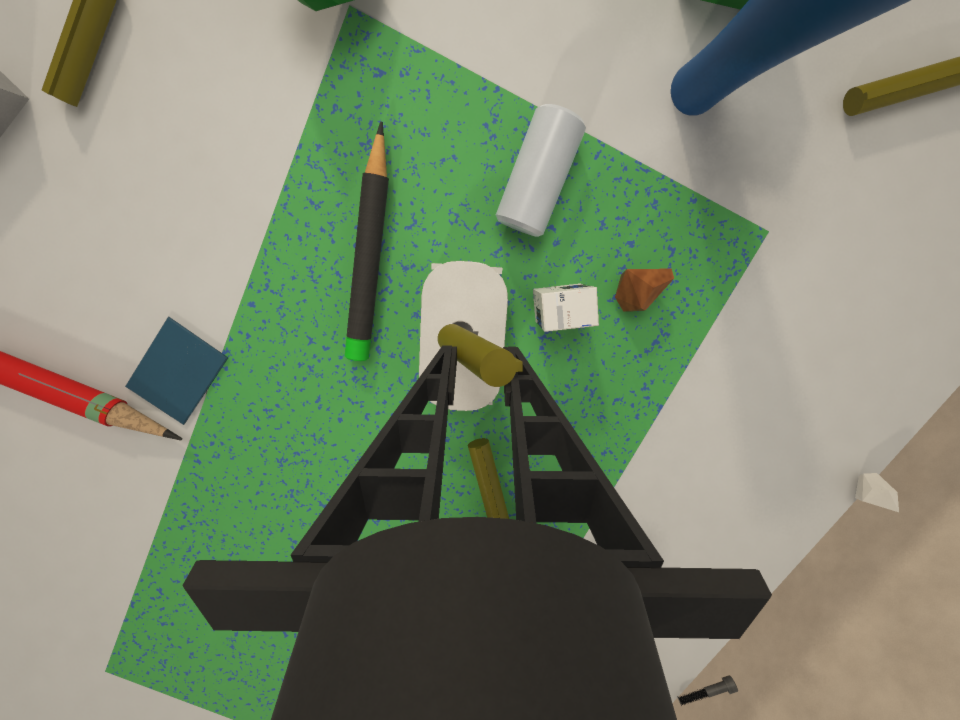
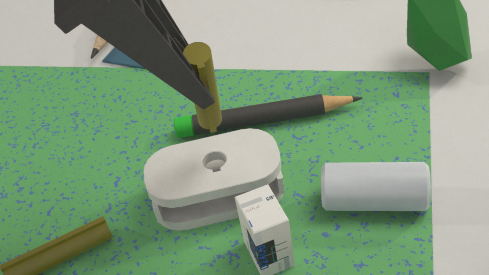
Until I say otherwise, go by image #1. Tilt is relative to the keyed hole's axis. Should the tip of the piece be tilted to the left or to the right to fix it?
The tip should be tilted to the right.
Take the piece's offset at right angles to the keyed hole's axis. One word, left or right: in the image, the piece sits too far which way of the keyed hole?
left
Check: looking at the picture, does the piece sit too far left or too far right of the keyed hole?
Too far left
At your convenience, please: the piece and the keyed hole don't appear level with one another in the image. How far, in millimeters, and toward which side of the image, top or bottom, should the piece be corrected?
Toward the bottom, 3 mm
